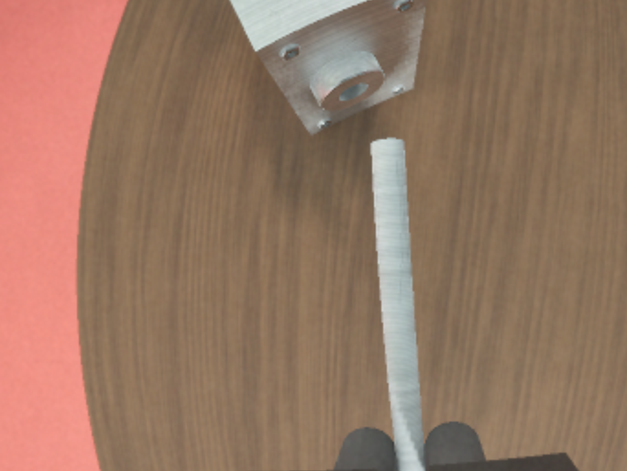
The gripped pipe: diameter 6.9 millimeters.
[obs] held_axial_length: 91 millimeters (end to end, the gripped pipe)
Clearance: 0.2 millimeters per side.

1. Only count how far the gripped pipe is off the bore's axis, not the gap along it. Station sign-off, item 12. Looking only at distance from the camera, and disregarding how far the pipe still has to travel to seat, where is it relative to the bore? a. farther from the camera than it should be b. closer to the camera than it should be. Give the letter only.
b
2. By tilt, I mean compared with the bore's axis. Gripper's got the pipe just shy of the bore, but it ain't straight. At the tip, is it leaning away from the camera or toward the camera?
Away
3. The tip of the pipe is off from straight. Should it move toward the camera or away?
toward
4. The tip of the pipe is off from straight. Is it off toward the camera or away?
away
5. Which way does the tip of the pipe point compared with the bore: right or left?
Right
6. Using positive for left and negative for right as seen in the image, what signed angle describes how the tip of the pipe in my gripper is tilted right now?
-23°
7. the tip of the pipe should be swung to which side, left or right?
left
